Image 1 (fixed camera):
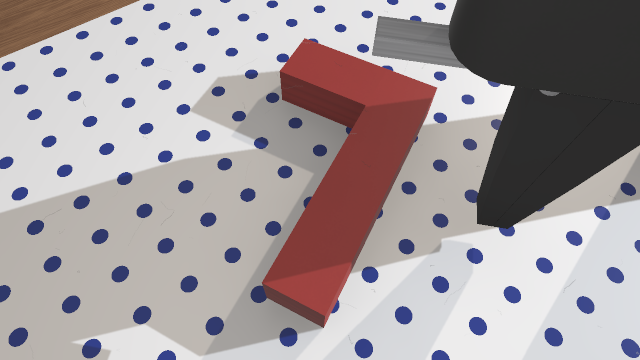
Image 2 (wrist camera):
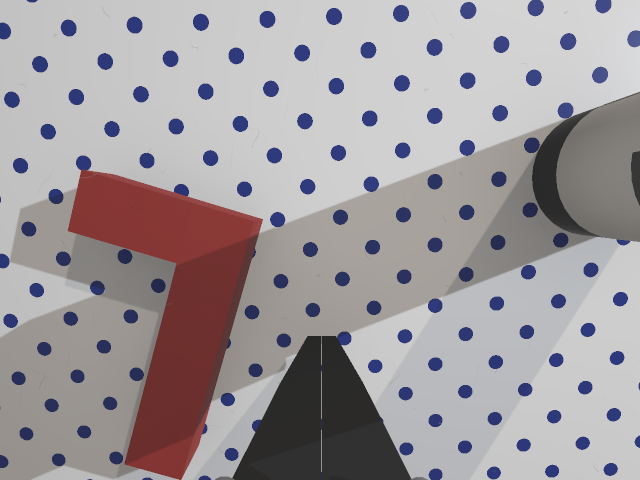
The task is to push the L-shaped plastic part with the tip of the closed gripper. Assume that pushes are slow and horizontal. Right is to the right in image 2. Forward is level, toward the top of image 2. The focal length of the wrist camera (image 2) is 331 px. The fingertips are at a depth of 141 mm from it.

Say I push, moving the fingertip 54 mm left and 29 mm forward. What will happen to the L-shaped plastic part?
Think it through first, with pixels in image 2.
The push goes from (321, 347) to (191, 281).
In image 2, it goes mostly left.
The center of mass is at (181, 305).
The push's line passes above the center of mass.
Pushing left, above the center of mass, turns it counterclockwise.
Answer: It slides, and turns counterclockwise by about 20° (seen from above).
